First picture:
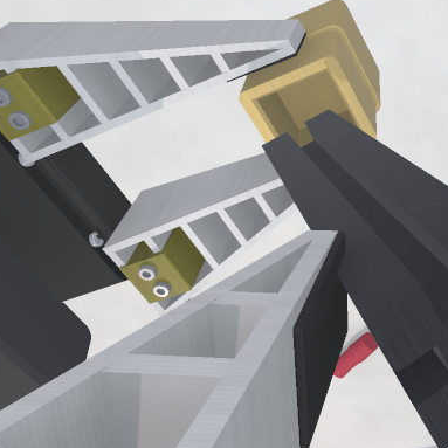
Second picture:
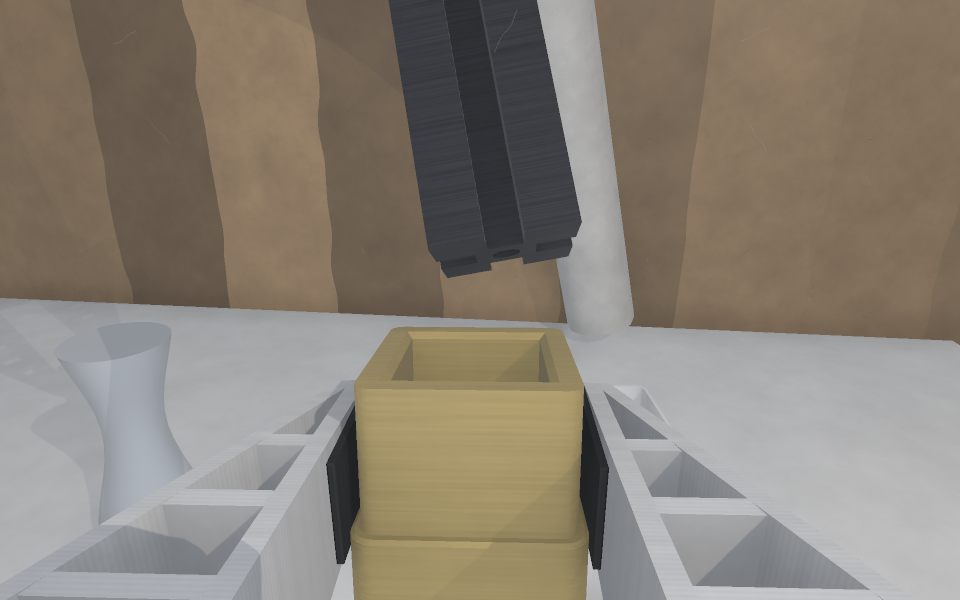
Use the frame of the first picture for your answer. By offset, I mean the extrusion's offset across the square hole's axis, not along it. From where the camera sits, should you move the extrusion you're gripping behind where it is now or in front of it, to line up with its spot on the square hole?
In front

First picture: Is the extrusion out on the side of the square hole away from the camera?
Yes

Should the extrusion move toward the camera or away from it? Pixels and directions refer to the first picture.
toward

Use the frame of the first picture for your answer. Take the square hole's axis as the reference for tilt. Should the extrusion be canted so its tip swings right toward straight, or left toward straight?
Right

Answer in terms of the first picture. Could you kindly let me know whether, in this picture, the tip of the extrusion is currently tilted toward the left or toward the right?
The tip is tilted toward the left.

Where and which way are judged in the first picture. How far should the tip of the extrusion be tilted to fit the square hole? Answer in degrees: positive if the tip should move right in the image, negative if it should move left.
+11°

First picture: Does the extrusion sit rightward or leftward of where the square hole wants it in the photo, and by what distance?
Rightward, 2.7 mm

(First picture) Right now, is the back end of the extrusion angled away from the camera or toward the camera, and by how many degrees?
Toward the camera, 21 degrees

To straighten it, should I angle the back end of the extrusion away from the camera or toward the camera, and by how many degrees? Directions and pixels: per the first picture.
Away from the camera, 21 degrees

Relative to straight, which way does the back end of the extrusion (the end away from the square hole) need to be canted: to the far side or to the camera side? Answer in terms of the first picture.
Far side

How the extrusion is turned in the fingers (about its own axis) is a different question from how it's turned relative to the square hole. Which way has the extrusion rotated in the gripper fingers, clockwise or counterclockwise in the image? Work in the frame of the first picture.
Counterclockwise
